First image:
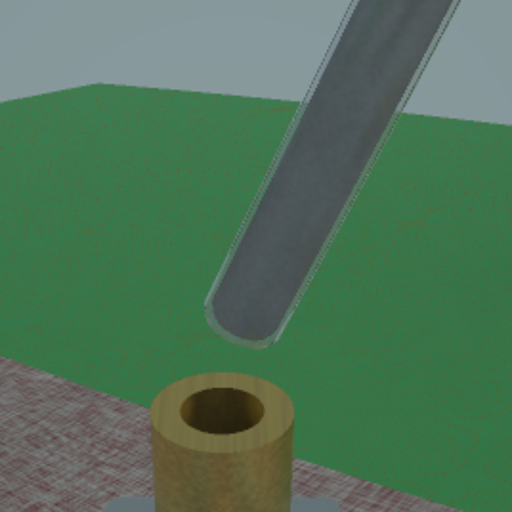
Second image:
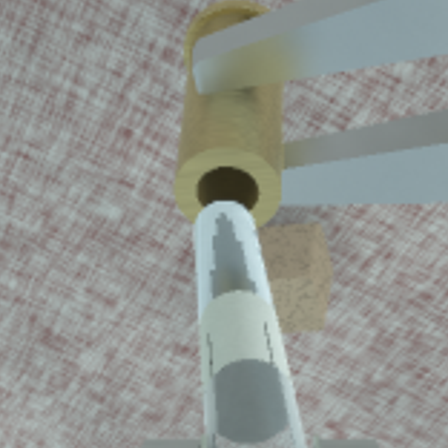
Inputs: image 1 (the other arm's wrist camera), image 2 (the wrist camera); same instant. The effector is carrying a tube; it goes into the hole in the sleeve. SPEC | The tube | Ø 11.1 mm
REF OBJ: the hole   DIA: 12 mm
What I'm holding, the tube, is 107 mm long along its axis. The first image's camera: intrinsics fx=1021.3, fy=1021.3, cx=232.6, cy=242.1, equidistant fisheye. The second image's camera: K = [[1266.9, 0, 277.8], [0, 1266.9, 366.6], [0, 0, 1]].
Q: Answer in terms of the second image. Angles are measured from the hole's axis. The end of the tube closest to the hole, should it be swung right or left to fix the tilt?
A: It should be swung right.

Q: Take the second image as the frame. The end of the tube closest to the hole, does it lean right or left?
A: It leans left.

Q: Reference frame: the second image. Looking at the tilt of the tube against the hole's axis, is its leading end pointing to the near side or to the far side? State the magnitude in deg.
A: 24° to the far side

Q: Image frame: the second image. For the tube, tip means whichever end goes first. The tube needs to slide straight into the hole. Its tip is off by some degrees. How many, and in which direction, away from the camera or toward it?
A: 24 degrees, away from the camera.

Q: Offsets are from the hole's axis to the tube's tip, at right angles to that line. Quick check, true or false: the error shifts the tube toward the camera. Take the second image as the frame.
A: True
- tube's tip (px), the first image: (240, 323)
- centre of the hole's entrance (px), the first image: (222, 410)
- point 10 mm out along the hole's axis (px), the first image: (221, 349)
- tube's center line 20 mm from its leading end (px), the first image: (300, 205)
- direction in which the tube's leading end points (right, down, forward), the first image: [-0.37, 0.77, 0.52]
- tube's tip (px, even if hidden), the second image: (224, 229)
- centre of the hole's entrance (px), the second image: (227, 192)
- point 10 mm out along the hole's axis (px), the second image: (225, 225)
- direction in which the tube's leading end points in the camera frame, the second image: [-0.08, -0.36, 0.93]
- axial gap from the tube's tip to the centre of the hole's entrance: 0.014 m
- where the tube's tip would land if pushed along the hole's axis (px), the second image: (227, 181)
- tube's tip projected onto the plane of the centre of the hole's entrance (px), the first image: (239, 412)

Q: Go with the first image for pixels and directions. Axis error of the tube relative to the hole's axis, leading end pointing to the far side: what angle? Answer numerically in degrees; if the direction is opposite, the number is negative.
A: 10
